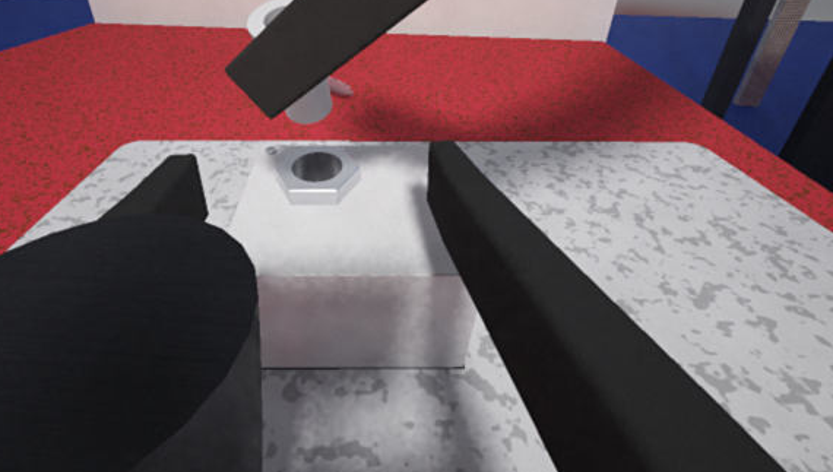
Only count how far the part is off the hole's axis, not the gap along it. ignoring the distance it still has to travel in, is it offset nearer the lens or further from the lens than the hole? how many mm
nearer the lens, 4.2 mm

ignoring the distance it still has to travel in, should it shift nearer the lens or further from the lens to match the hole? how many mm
further from the lens, 4.2 mm

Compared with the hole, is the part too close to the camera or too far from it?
Too close

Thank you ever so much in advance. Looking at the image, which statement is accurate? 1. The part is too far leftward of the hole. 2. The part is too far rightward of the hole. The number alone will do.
1

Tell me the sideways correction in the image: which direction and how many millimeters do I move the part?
Right, 1.0 mm

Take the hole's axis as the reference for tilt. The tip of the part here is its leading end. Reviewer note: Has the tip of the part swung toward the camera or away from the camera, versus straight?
The tip has swung 16° away from the camera.

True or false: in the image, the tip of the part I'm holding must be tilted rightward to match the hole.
False

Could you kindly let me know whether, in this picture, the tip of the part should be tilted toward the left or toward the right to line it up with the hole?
The tip should be tilted toward the left.
